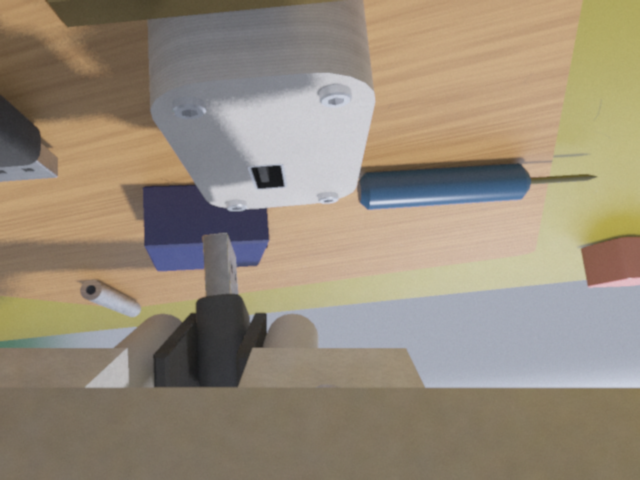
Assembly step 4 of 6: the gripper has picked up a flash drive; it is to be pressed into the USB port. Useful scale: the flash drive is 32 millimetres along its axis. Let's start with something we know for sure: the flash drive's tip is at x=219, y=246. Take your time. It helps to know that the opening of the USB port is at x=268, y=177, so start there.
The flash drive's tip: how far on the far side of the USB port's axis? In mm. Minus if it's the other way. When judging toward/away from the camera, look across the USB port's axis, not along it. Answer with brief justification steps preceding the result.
Tip at x=219, y=246, USB port at x=268, y=177
Gap along the axis ≈ 9.9 mm
Pushed straight in, it lands at x=217, y=195
Its miss has a component of 15.8 px to the far side
Scale that way ≈ 1.65 px/mm
Offset = 15.8 / 1.65 = 9.6 mm
Final answer: 9.6
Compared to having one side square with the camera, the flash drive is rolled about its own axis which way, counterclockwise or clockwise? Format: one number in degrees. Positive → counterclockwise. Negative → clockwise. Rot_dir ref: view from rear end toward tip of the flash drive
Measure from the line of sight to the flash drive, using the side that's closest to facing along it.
7
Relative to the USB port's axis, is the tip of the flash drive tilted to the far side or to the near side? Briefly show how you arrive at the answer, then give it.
If it were straight, the flash drive would be seen about 78° from end-on
It's seen about 67° from end-on
Its rear end leans 78 - 67 = 11° to the near side, so its tip points to the far side
Final answer: Far side
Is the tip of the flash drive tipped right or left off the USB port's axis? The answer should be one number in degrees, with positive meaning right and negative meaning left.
-1
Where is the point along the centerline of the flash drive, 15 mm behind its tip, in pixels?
x=224, y=323
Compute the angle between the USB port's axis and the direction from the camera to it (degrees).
71
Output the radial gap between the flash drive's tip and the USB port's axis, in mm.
13.6
